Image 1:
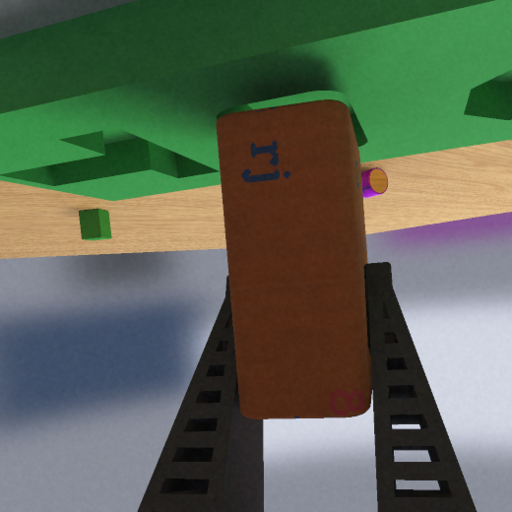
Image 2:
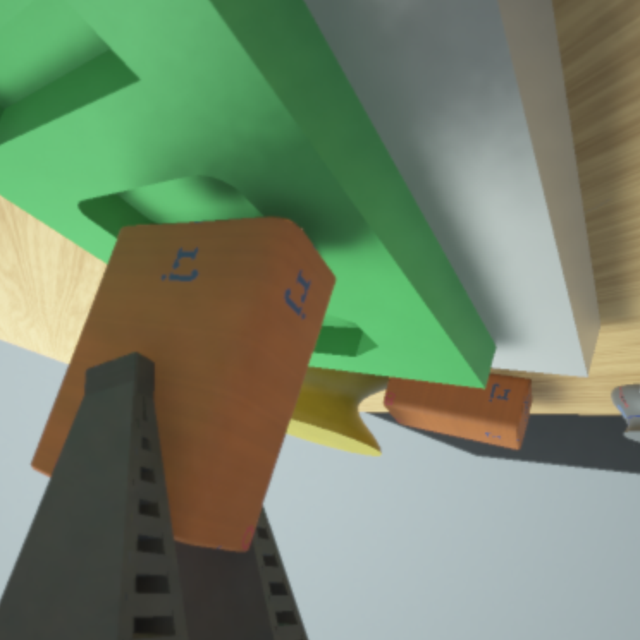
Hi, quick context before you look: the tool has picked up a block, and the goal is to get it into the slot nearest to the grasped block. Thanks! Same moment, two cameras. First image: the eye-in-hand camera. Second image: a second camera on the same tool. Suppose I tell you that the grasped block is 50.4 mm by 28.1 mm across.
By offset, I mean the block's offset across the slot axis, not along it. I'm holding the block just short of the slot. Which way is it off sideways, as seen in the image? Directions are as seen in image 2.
Right.
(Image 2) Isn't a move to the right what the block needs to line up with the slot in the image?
No
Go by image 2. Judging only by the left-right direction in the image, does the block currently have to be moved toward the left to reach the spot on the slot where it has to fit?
Yes
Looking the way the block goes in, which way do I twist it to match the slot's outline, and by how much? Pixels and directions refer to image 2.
Counterclockwise, 4°
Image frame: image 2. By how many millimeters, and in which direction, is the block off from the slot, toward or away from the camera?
10.4 mm toward the camera
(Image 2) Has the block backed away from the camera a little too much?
No
